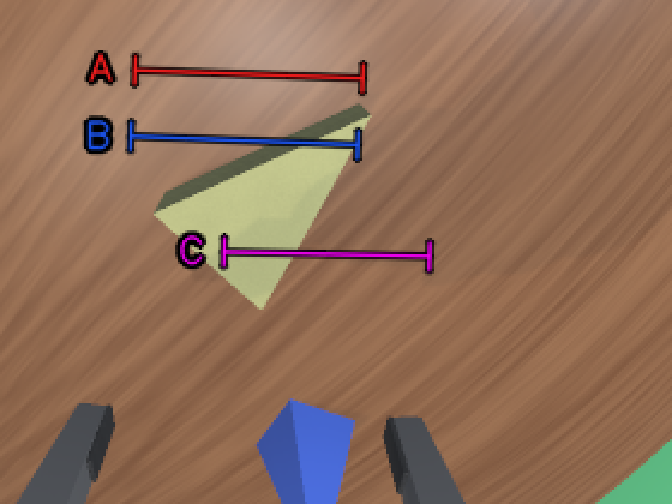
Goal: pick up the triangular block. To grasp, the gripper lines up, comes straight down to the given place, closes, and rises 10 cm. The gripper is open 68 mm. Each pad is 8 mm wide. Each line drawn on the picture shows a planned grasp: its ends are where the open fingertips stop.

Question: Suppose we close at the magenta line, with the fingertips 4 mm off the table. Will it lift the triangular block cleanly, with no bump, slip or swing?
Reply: No
